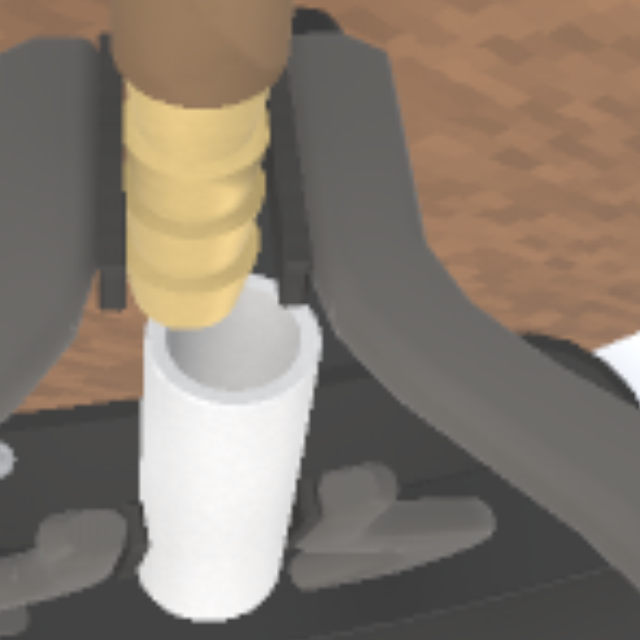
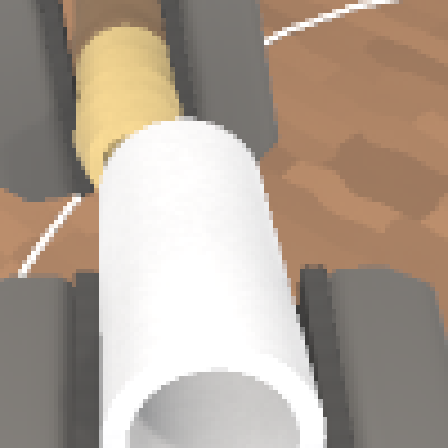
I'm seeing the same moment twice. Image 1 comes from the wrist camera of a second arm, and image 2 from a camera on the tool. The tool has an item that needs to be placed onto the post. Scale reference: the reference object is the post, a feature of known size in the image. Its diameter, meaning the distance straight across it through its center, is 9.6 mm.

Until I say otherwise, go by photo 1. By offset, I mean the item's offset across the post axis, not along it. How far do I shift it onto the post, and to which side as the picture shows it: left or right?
3.7 mm to the left

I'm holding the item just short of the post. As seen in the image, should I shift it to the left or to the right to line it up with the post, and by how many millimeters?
To the left, 3.7 mm

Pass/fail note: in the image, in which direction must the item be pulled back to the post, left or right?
Left

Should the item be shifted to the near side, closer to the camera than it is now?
Yes

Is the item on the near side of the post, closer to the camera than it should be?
No
